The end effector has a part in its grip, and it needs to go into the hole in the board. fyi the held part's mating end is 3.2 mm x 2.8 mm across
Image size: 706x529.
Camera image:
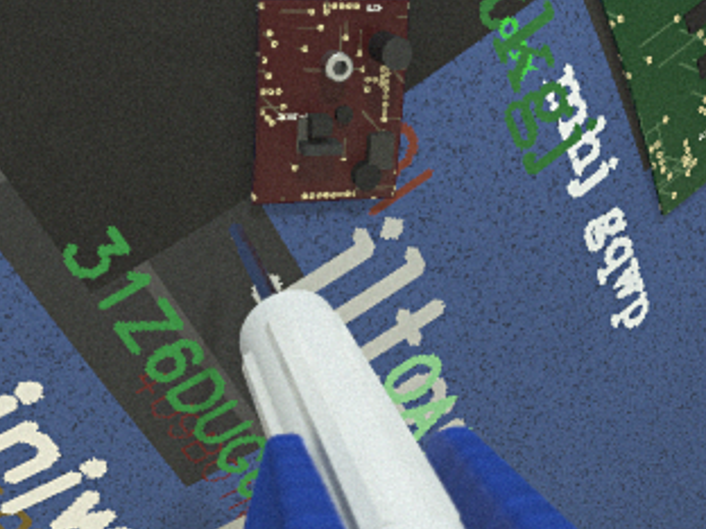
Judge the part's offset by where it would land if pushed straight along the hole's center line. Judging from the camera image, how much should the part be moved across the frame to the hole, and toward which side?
22.9 mm toward the right

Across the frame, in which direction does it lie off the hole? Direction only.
left

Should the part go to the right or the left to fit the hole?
It should go to the right.

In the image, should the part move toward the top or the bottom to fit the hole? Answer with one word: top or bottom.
top
